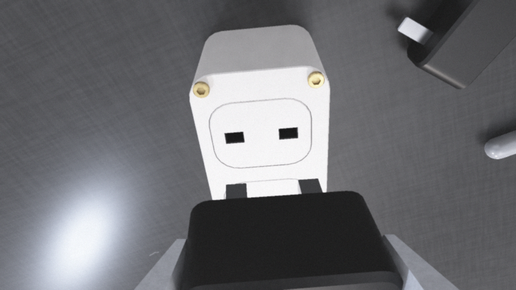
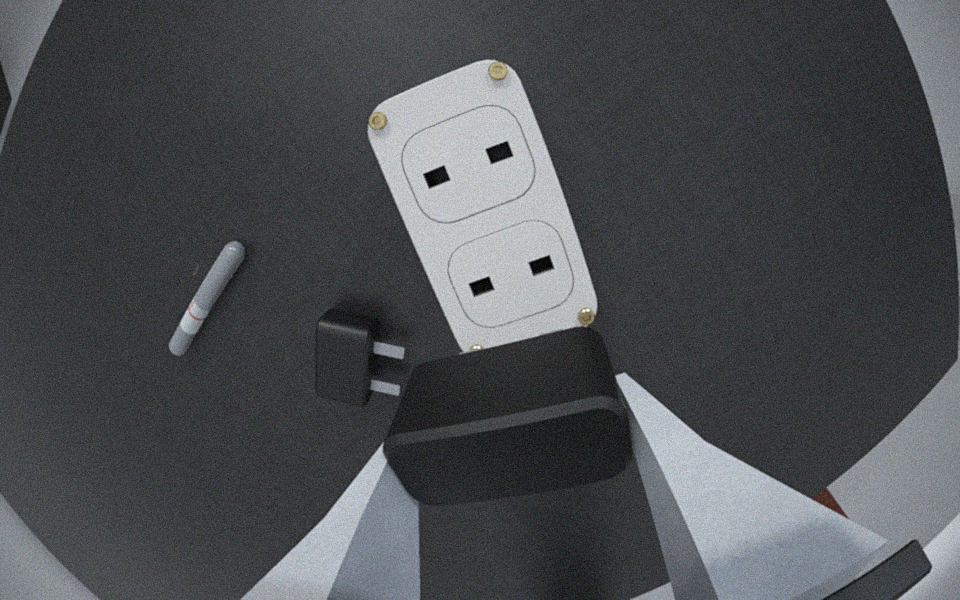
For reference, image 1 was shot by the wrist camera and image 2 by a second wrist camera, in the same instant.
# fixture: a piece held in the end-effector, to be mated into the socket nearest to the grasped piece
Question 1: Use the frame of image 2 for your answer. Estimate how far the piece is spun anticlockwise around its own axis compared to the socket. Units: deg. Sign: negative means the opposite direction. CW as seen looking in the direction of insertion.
-4

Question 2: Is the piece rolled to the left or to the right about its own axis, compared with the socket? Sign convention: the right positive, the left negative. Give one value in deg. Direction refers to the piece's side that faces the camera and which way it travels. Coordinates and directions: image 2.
+4

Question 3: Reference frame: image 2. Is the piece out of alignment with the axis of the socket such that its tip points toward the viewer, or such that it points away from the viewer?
toward

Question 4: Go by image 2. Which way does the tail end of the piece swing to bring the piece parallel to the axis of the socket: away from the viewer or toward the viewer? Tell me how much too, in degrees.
toward, 4°

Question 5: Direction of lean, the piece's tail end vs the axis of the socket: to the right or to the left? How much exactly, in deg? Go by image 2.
left, 3°

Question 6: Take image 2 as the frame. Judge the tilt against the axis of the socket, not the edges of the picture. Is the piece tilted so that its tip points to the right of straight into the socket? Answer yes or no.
yes

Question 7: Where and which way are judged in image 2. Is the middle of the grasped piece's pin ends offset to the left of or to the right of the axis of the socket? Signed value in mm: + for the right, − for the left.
-1

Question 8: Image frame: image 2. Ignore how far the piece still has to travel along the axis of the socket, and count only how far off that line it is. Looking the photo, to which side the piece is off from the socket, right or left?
Left

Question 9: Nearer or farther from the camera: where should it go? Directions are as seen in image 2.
nearer

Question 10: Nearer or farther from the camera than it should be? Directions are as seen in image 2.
farther
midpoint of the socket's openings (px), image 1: [261, 135]
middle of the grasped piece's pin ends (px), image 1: [272, 185]
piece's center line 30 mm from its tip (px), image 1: [285, 265]
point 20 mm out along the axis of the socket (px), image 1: [262, 167]
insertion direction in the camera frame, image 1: [-0.01, -0.59, 0.81]
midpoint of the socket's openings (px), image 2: [511, 276]
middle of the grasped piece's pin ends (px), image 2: [512, 346]
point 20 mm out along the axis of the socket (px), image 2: [512, 296]
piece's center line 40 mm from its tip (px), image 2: [506, 455]
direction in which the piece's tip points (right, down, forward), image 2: [0.09, -0.41, 0.91]
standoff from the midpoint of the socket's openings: 38 mm
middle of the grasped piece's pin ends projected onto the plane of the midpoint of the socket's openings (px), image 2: [509, 297]
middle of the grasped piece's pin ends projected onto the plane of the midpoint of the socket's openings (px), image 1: [267, 120]

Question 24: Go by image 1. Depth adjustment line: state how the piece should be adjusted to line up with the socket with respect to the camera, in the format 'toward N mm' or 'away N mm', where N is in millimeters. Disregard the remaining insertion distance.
away 7 mm

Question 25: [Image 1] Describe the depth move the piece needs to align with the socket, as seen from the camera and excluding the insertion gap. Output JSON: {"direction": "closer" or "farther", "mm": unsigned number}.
{"direction": "farther", "mm": 7}
